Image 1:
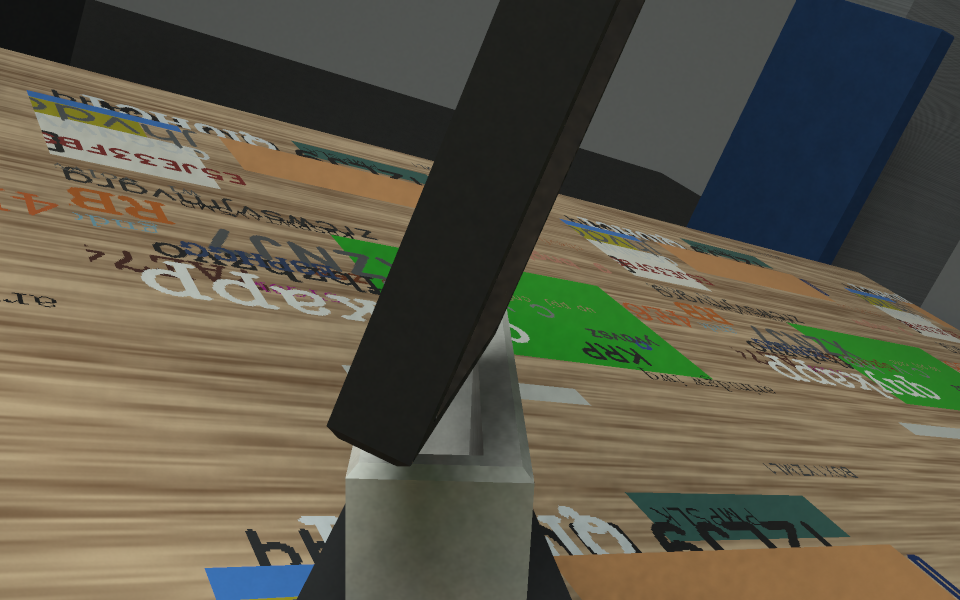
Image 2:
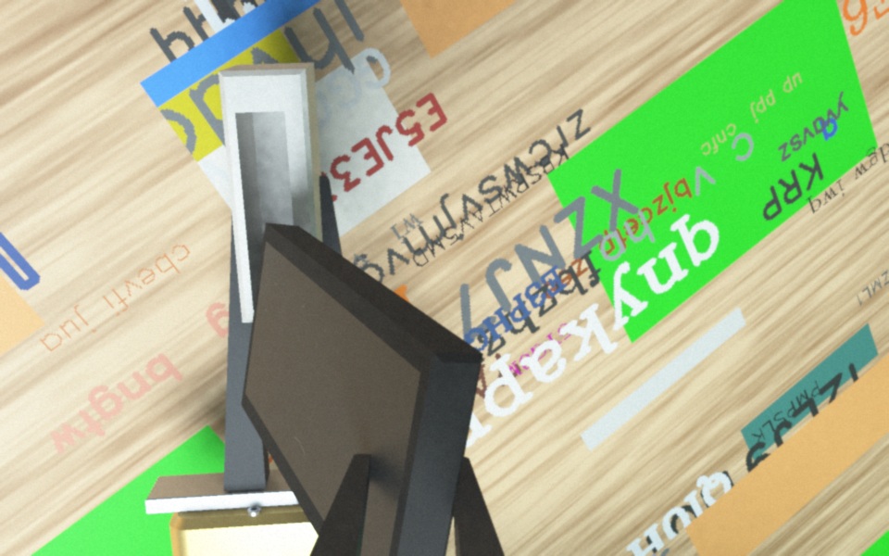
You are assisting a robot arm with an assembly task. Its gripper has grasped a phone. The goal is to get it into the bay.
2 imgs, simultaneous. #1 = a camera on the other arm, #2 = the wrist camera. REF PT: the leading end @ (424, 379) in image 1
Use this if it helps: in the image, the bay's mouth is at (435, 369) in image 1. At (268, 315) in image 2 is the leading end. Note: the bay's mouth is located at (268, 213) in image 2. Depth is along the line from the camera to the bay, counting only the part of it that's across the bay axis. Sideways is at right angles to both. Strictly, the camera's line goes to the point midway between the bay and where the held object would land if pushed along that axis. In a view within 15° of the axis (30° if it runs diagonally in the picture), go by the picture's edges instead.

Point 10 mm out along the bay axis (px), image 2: (264, 220)
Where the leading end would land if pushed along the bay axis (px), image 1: (422, 448)
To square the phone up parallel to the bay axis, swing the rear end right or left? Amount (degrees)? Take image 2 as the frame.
18° left
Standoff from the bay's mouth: 10.8 mm
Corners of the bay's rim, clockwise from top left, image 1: (402, 310), (475, 312), (483, 455), (377, 452)
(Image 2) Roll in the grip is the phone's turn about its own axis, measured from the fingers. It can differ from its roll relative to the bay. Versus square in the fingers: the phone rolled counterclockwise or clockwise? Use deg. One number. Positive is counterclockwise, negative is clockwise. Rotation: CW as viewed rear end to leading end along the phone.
-8
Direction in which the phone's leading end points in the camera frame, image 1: [-0.39, 0.88, 0.26]
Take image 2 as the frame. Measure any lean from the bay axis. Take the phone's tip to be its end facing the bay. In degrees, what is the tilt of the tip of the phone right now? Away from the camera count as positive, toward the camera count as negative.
+10°
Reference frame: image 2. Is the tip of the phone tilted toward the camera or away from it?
away
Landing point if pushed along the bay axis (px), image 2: (272, 304)
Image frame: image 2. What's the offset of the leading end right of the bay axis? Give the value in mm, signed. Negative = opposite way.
+12.7
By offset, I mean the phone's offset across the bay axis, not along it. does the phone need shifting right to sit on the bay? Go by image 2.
no
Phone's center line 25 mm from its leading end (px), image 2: (289, 338)
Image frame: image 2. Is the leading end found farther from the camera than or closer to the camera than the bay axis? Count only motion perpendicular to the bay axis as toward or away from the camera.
Farther
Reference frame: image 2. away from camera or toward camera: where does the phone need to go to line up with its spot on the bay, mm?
toward camera, 27.6 mm
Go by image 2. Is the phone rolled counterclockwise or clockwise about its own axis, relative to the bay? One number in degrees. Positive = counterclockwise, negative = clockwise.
-12
